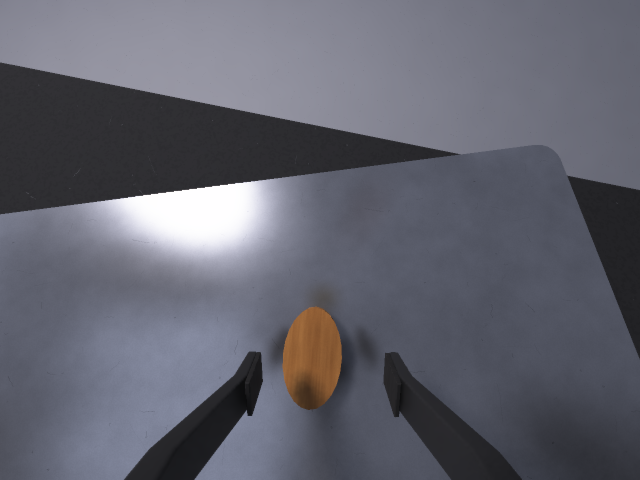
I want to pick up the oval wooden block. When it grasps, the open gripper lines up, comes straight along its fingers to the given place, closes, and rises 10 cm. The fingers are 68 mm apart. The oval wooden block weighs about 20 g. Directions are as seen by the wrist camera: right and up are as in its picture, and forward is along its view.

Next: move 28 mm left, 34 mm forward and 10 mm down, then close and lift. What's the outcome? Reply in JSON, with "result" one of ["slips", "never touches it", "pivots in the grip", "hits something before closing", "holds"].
{"result": "hits something before closing"}

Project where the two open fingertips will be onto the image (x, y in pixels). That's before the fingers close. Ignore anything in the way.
[233, 356] and [331, 356]

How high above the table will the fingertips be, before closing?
14 mm

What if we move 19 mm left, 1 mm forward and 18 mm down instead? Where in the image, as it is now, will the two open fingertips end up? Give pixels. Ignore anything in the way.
[229, 398] and [349, 399]

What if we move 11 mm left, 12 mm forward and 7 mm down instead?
[249, 367] and [361, 368]
